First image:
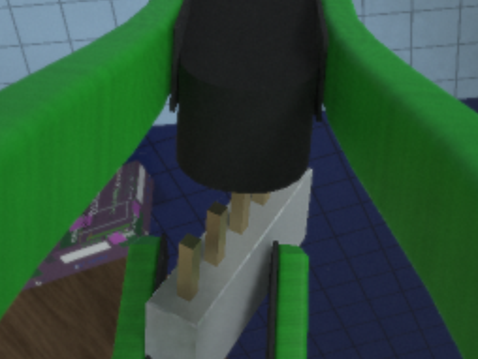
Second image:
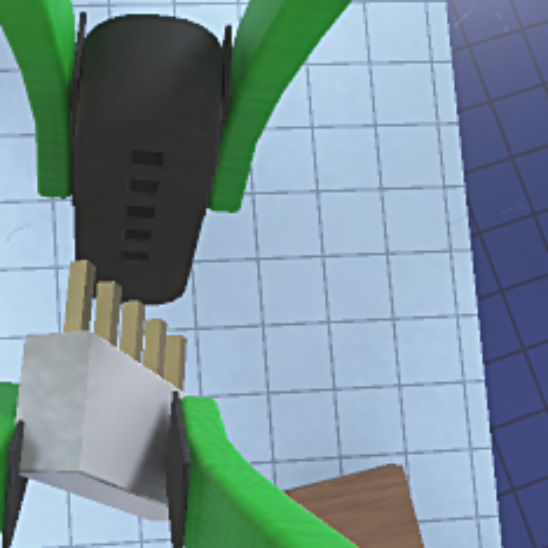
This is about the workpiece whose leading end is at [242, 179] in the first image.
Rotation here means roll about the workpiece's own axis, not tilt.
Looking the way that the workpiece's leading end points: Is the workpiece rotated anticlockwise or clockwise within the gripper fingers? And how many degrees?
26 deg anticlockwise
